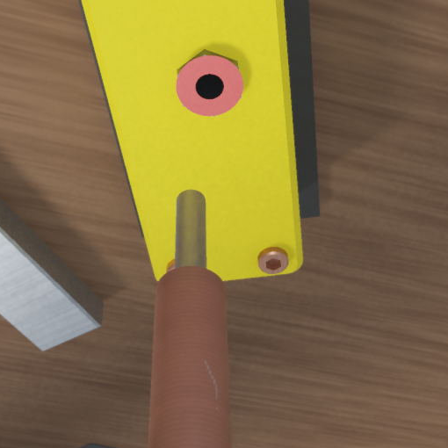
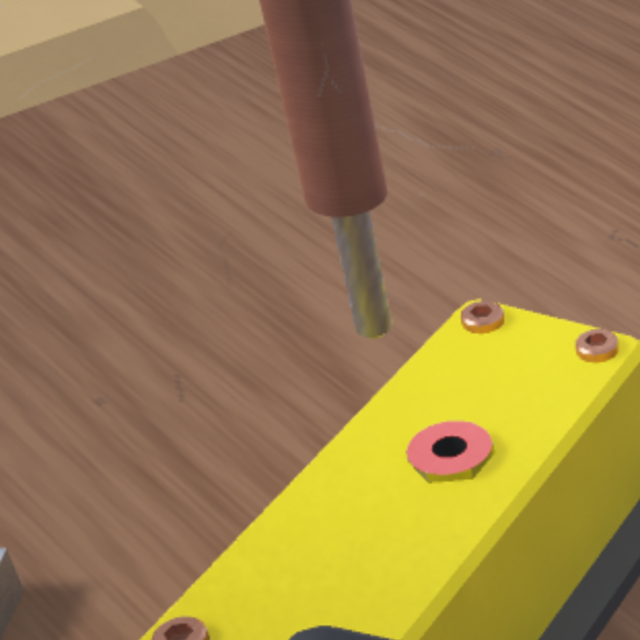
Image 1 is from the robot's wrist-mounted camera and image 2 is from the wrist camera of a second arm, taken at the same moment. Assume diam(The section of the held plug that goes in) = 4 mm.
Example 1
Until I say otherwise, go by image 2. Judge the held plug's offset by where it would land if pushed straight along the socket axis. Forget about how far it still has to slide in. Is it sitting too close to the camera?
Yes

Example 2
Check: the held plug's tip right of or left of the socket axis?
left

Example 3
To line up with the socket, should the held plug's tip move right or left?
right

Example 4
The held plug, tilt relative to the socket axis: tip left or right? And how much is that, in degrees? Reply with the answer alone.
0.0°

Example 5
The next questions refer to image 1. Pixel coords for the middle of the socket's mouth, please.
(209, 86)

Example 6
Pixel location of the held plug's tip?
(191, 198)

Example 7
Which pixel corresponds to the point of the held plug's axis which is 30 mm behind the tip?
(190, 368)

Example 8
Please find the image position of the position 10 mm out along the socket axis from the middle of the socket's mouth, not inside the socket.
(210, 124)

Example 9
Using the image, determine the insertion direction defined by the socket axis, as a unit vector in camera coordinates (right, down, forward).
[0.00, -0.73, 0.69]

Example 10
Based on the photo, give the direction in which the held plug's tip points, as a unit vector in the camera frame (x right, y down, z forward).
[0.00, -0.73, 0.69]

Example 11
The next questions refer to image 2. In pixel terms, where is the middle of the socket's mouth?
(449, 447)

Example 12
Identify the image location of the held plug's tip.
(374, 330)

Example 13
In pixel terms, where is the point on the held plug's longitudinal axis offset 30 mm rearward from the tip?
(325, 95)

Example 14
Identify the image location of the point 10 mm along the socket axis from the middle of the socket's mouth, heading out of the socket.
(437, 382)

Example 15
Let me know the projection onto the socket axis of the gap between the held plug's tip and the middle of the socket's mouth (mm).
20 mm

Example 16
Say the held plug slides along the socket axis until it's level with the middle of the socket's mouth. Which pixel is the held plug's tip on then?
(402, 464)

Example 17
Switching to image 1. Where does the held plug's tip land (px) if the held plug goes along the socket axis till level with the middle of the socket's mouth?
(191, 117)
